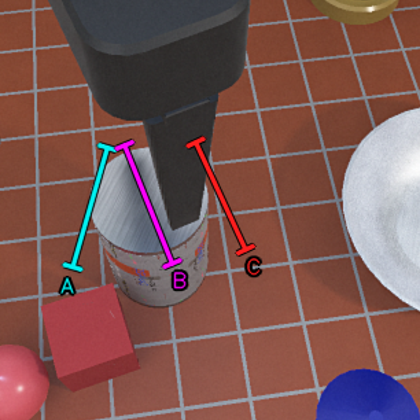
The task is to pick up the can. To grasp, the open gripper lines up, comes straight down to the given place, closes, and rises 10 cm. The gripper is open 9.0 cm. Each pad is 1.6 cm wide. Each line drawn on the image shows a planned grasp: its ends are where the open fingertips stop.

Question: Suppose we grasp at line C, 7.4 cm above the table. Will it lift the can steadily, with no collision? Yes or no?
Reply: No
